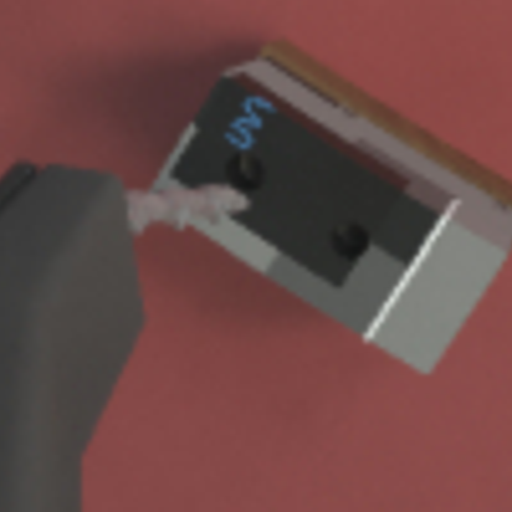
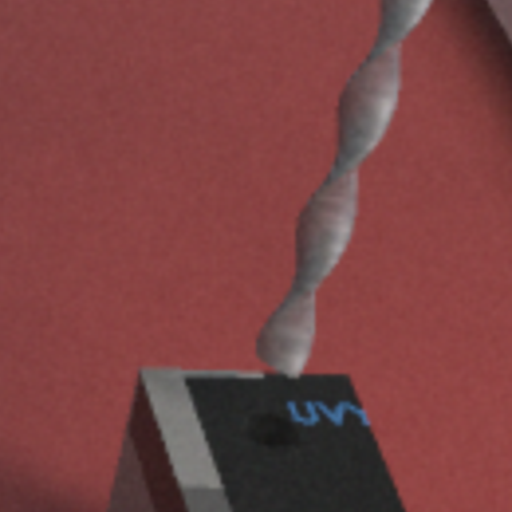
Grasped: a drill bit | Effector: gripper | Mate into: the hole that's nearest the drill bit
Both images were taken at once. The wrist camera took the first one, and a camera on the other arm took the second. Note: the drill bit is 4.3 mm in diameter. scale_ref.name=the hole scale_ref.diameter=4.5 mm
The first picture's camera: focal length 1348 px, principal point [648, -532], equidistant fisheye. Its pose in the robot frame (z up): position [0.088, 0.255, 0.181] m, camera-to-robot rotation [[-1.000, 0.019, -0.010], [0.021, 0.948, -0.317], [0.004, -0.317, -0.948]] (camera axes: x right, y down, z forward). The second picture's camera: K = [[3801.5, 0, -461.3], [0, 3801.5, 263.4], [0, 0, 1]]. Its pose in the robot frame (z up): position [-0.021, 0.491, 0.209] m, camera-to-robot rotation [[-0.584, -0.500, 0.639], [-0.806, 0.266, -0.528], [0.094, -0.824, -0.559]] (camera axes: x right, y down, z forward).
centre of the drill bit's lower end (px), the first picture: [229, 203]
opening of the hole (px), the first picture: [245, 172]
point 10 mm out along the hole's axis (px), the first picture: [218, 189]
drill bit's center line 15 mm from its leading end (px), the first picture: [180, 208]
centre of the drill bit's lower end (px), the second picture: [277, 364]
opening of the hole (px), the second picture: [271, 430]
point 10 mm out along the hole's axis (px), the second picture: [296, 328]
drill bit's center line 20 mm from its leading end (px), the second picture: [354, 139]
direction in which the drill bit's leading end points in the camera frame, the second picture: [-0.21, 0.87, 0.45]
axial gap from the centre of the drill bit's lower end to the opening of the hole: 7.6 mm
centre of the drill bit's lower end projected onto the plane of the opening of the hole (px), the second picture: [257, 440]
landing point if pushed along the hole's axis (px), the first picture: [249, 189]
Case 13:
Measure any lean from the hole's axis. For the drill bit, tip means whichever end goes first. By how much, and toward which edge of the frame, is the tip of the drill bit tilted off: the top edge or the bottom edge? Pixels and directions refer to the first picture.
9° toward the bottom edge
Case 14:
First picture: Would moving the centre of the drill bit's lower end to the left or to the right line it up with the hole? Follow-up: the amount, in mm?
0.5 mm left
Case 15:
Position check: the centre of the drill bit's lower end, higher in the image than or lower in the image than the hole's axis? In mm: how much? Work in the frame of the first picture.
2.0 mm lower
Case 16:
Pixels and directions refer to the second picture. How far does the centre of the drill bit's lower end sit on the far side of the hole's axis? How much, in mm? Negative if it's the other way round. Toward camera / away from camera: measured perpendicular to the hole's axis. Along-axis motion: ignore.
-1.9
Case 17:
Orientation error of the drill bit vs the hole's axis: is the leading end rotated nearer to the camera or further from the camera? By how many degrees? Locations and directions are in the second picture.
8° nearer
